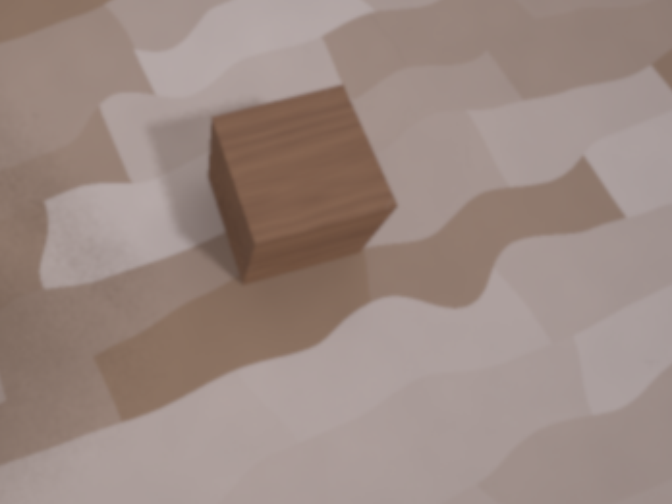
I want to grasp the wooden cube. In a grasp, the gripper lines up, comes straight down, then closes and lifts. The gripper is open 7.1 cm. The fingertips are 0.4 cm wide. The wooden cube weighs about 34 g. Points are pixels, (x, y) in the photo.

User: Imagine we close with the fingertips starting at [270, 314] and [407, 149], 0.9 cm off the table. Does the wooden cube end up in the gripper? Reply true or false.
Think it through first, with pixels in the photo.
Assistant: Way in: clear.
The fingers overlap it by 2.9 cm from their tips.
They meet a corner or a slope.
That's too steep for friction to hold.
Answer: false
